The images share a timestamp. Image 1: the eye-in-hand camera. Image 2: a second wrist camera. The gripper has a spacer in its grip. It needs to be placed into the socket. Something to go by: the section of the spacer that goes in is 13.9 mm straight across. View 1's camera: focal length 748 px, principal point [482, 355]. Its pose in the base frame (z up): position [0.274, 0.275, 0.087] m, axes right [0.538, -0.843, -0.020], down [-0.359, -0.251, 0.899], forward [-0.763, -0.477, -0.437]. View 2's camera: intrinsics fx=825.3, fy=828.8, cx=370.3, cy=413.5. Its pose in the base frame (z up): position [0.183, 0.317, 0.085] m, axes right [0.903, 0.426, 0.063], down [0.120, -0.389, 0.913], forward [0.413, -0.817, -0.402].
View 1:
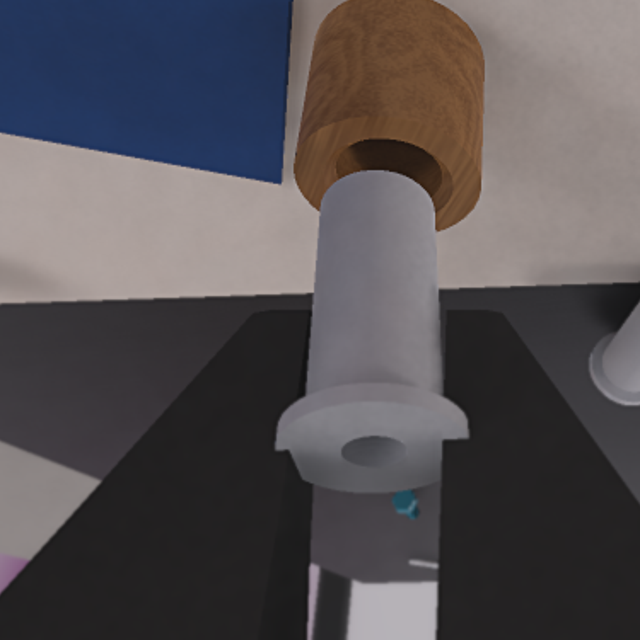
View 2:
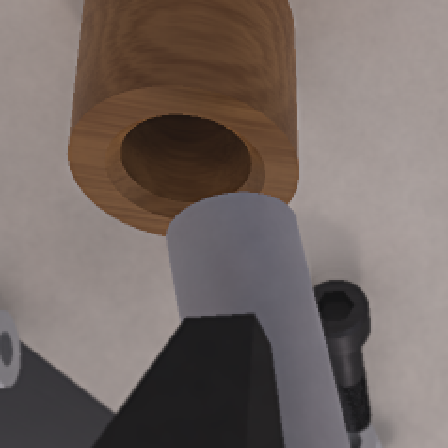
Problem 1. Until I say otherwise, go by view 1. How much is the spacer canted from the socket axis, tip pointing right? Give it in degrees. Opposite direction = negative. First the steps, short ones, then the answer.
Tip at [378, 214]
30 mm back along its center line: [375, 426]
If it were straight, that would be at [354, 445]
The difference has a component of 18.0 px right
At about 9.85 px/mm, that's 18.0 / 9.85 = 1.8 mm
Its back end leans asin(1.8 / 30) = 3° that way, so its tip points left
Answer: -3

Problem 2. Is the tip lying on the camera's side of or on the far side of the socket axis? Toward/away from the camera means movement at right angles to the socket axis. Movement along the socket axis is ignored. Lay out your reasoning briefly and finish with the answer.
View 1: tip at [378, 214], socket at [388, 183]
View 2: tip at [232, 232], socket at [186, 172]
Let g be the gap along the axis, d the offset away from view 1's camera, and s the offset to the right in view 1
s ≈ -1.0 mm
In view 1 it looks 3.8 mm out along the axis: 0.78 g + 0.62 d = 3.8
In view 2 it looks 5.0 mm across the axis (right is positive): -0.99 d + 0.17 s = 5.0
Solving: g = 9.0 mm, d = -5.2 mm
Answer: camera's side

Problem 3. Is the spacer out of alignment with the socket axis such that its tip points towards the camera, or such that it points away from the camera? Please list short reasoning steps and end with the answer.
If it were straight, the spacer would be seen about 54° from end-on
It's seen about 44° from end-on
Its back end leans 54 - 44 = 10° towards the camera, so its tip points away from the camera
Answer: away
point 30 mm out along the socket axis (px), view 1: [369, 387]
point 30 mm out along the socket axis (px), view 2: [178, 420]
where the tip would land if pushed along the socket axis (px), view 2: [232, 165]
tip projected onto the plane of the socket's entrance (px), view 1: [383, 157]

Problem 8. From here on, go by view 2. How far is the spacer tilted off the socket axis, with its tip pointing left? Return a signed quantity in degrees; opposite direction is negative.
10

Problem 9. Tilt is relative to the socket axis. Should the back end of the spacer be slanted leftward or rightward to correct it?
It should be slanted leftward.
